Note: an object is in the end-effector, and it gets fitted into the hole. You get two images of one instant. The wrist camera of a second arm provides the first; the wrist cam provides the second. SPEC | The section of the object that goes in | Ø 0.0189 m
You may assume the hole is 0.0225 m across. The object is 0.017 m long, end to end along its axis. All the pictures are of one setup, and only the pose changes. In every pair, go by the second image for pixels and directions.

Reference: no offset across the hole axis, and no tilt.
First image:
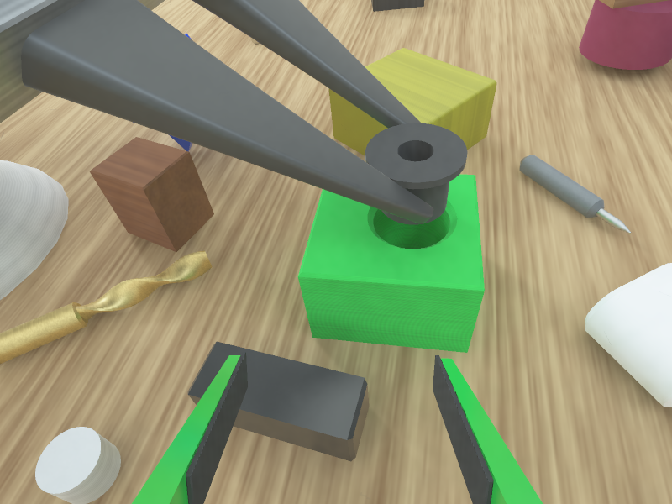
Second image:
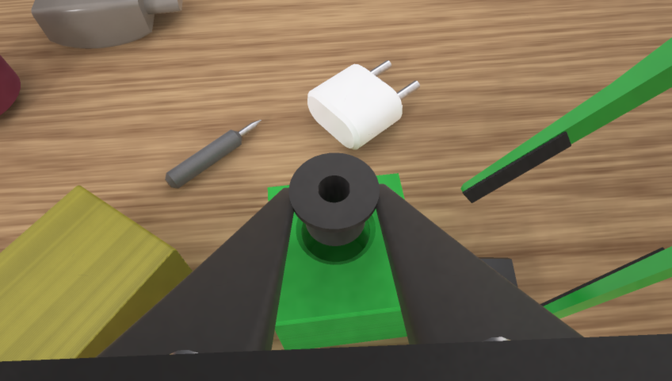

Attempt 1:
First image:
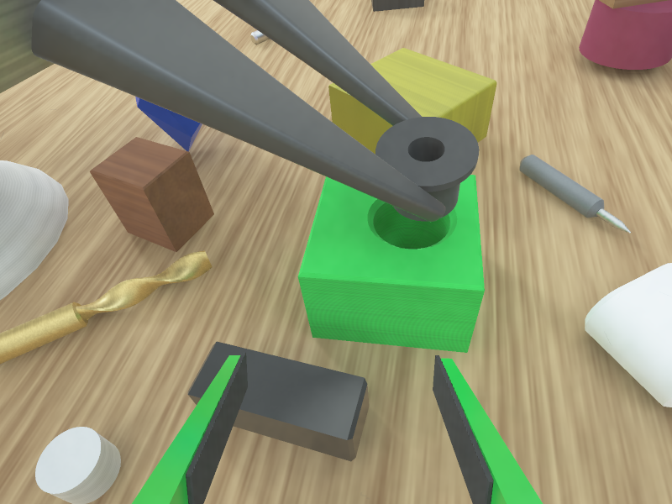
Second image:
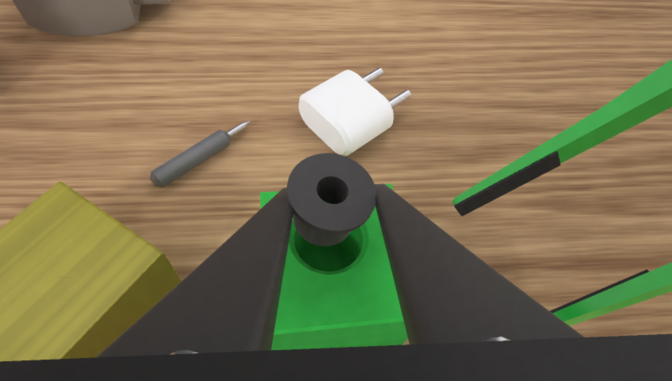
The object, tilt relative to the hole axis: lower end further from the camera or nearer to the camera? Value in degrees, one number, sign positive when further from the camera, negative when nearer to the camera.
0
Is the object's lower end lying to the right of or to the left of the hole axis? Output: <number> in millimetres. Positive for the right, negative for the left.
-2.3
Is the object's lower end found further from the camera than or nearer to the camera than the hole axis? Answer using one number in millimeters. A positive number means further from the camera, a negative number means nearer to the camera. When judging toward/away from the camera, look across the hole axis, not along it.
+2.6
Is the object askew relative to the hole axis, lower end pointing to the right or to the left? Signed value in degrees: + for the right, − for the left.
-7
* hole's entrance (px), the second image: (328, 236)
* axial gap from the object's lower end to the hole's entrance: 6.8 mm
